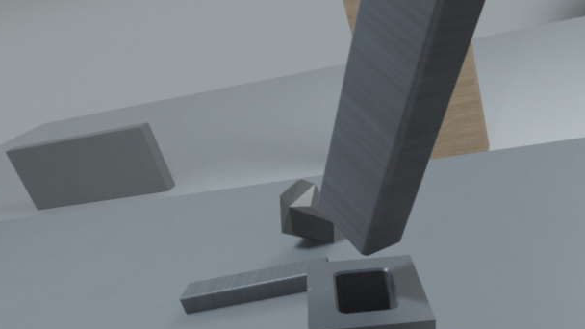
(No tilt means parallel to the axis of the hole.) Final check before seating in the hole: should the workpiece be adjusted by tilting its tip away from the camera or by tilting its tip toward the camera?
It should be adjusted by tilting its tip 22° toward the camera.
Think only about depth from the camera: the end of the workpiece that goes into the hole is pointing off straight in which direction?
Away from the camera
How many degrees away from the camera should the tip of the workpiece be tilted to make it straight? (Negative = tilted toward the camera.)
-22°
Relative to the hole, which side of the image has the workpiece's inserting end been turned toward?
Left
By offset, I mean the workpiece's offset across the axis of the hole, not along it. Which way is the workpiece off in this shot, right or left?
It's off to the left.
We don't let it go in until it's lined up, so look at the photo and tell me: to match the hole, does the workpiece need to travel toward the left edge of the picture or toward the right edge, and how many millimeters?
Toward the right edge, 1 mm
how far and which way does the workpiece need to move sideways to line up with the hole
1 mm right
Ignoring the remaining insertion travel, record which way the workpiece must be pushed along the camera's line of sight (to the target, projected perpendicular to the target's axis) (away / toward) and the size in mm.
Toward, 8 mm
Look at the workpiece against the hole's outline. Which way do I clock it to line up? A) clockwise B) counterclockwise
A
